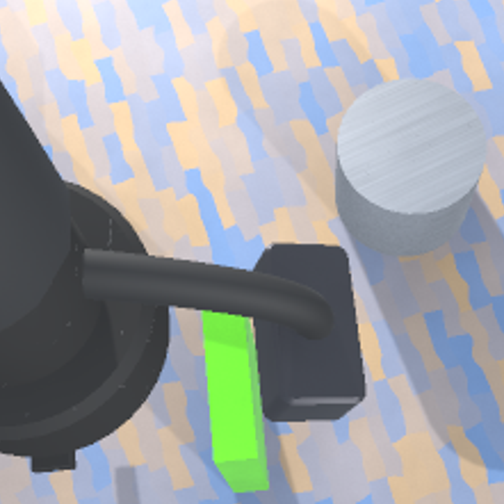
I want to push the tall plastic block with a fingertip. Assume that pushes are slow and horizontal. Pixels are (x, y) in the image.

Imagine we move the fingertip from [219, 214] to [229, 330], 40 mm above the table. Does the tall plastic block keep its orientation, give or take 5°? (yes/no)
yes
